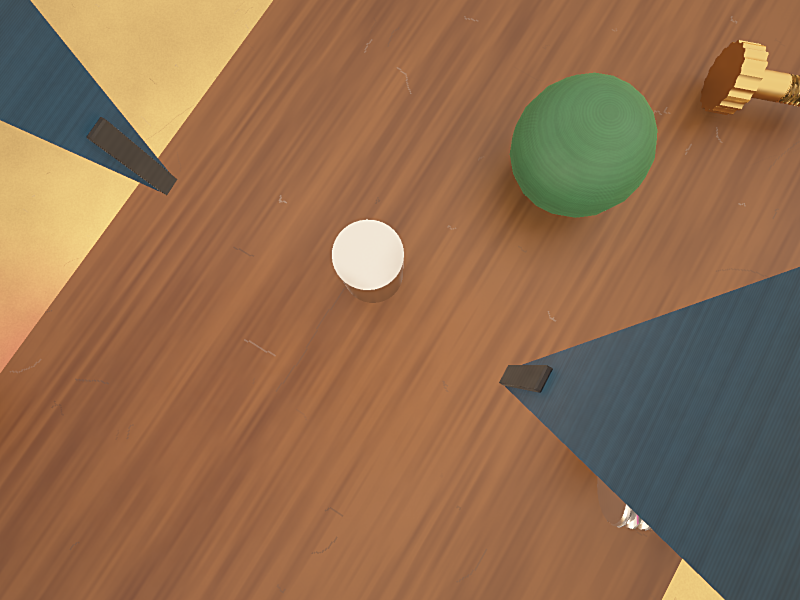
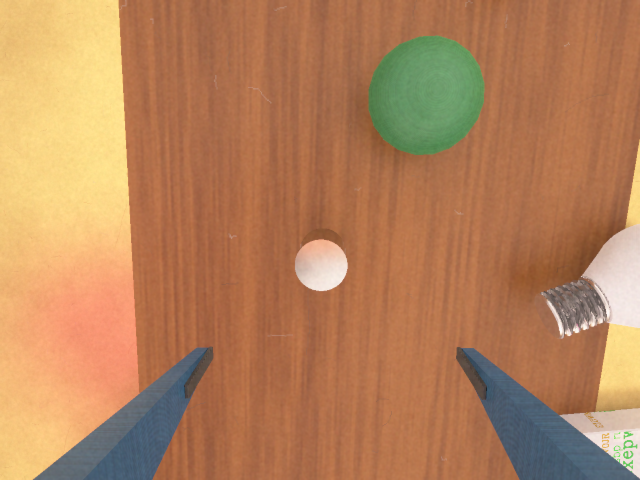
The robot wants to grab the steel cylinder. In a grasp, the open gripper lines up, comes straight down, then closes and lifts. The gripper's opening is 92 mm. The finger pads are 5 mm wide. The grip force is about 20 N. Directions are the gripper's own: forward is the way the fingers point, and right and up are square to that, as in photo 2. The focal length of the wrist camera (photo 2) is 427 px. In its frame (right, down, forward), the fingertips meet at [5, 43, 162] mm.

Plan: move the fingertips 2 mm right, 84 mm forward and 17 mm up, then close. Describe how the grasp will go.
It's held firmly, and lifts cleanly.

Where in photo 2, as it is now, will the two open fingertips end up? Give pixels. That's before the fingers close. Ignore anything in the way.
[255, 259] and [418, 258]
